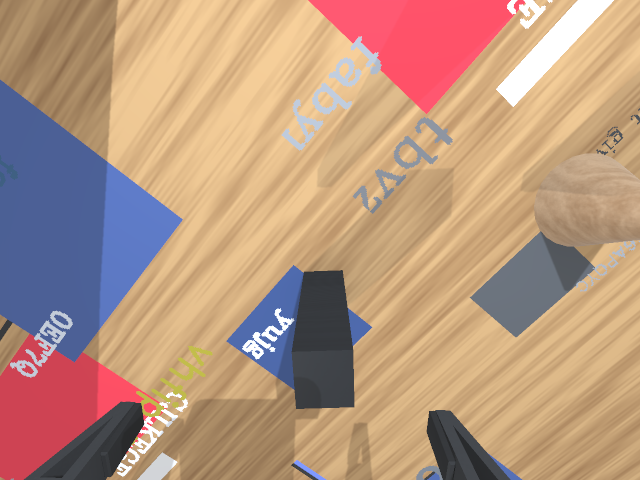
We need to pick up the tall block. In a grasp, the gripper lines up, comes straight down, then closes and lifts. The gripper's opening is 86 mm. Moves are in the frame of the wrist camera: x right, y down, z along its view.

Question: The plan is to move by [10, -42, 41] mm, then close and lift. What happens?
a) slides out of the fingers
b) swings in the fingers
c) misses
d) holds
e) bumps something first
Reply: c

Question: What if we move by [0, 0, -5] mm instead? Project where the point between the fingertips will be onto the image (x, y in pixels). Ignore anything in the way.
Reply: [283, 425]

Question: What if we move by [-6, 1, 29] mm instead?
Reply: [276, 381]
